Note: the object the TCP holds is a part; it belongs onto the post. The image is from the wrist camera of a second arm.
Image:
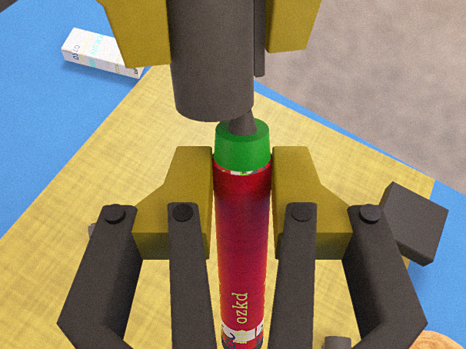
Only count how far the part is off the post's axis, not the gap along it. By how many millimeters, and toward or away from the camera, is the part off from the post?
2.3 mm away from the camera.

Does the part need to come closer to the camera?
Yes.

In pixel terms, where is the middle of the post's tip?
(242, 109)

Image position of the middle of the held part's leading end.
(214, 104)

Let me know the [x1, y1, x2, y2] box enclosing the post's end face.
[233, 105, 251, 113]

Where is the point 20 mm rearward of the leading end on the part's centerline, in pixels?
(208, 18)

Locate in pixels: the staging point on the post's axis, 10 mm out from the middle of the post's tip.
(242, 68)

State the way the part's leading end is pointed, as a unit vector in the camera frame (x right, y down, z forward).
[0.02, 0.79, 0.61]

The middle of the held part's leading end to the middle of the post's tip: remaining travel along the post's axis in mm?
0.4 mm

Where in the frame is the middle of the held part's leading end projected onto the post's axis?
(242, 107)

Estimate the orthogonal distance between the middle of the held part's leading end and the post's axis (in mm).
7.0 mm
